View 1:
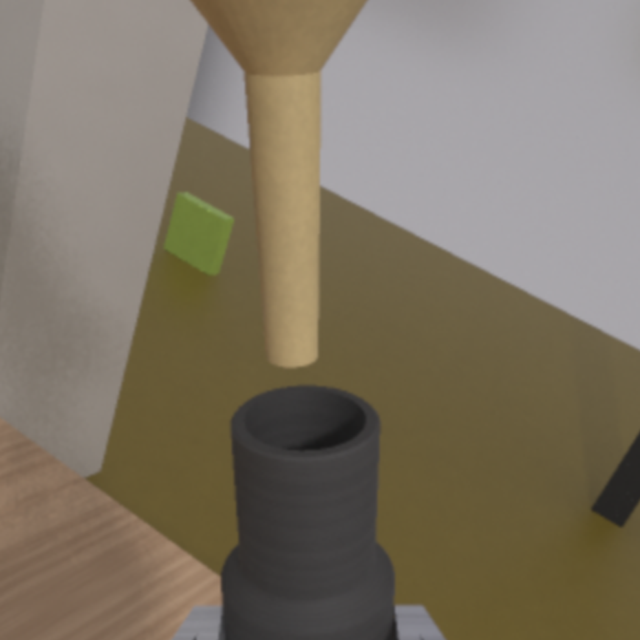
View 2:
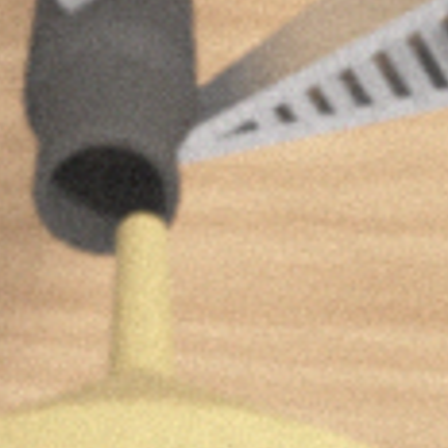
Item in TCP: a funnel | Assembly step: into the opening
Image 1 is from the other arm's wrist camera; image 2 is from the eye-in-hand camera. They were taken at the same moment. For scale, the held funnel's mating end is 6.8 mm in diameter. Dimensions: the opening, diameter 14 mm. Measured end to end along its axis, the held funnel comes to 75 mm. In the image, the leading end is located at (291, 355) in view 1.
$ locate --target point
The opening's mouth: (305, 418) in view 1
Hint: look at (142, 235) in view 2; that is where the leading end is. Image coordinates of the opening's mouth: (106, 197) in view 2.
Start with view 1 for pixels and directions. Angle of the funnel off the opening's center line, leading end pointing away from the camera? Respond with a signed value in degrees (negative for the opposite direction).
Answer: -0.4

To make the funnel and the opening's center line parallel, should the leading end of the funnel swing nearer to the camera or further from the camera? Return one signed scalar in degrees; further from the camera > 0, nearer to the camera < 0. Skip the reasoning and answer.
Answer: 0.4

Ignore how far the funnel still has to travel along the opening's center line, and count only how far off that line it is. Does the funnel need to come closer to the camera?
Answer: No.

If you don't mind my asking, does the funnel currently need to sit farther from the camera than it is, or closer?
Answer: farther

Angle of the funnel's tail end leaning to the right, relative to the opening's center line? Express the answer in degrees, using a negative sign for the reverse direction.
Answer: -0.4

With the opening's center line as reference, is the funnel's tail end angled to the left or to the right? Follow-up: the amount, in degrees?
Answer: 0.4° left
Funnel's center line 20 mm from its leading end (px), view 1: (285, 155)
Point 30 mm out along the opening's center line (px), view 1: (301, 144)
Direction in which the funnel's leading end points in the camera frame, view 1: [0.02, 0.84, 0.54]
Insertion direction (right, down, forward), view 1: [0.01, 0.84, 0.55]
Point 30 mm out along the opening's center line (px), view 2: (99, 357)
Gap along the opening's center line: 9.9 mm
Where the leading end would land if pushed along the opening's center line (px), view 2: (142, 188)
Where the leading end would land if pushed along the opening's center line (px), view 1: (293, 437)
